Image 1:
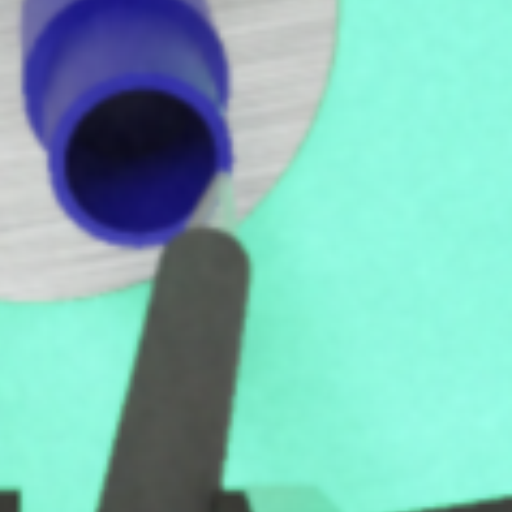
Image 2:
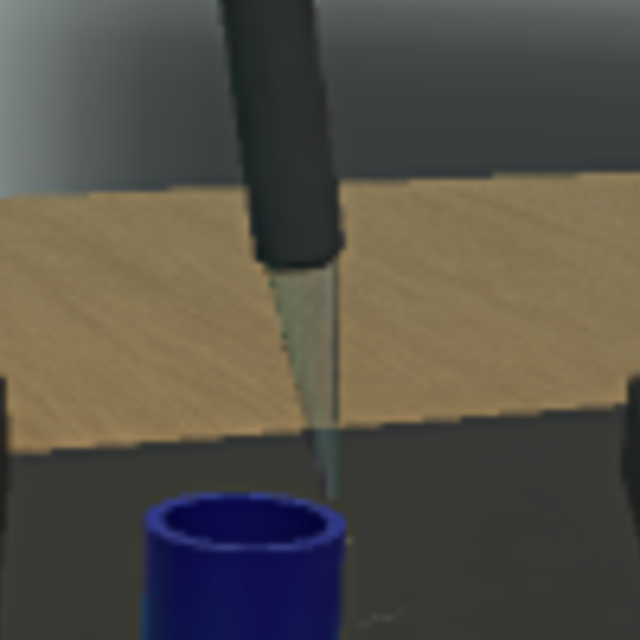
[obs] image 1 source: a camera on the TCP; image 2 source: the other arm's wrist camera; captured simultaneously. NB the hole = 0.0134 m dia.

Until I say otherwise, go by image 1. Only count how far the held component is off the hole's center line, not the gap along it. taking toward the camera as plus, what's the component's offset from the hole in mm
-2.6 mm
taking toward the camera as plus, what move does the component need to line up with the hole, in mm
+2.6 mm
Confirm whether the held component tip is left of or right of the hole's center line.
Right
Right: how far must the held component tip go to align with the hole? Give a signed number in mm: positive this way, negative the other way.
-6.6
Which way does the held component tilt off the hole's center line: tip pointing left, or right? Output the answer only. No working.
Right
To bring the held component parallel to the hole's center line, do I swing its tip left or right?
Left
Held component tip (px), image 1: (222, 177)
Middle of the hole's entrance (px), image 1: (140, 162)
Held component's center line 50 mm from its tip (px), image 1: (169, 450)
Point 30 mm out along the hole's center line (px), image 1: (167, 303)
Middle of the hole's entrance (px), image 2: (245, 520)
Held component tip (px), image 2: (331, 498)
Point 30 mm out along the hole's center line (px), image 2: (258, 152)
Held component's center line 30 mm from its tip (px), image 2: (284, 137)
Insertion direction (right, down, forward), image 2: [-0.03, 0.98, 0.20]
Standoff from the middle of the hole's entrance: 1.7 mm
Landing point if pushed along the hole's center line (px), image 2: (330, 518)
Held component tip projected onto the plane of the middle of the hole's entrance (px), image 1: (220, 170)
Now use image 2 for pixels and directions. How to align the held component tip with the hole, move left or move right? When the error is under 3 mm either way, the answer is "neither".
Left
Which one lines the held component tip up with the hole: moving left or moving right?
Left
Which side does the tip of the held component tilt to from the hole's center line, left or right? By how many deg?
Right, 9°
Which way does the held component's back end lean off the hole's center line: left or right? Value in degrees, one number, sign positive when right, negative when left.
-9
